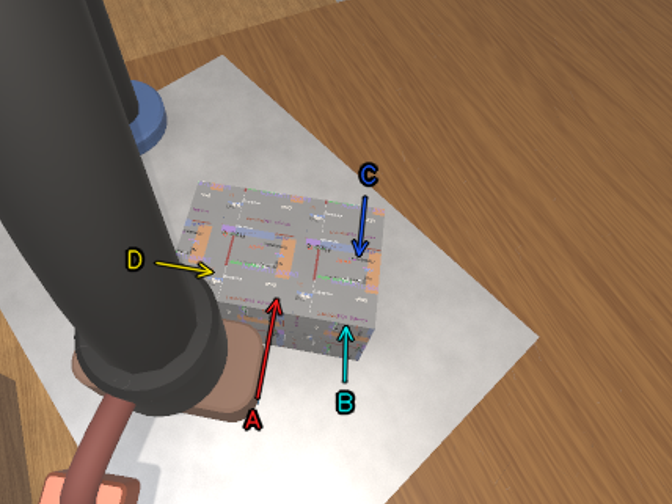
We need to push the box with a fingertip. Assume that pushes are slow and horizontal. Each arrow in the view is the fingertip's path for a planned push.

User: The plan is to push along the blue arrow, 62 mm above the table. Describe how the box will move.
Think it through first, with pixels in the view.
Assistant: The push goes from [365, 197] to [358, 254].
In the view, it goes mostly down.
The center of mass is at [279, 271]. Projected to the push's height, it's at [279, 258].
The push's line passes right of the center of mass.
Pushing down, right of the center of mass, turns it clockwise.
Answer: It slides, and turns clockwise by about 20° (seen from above).
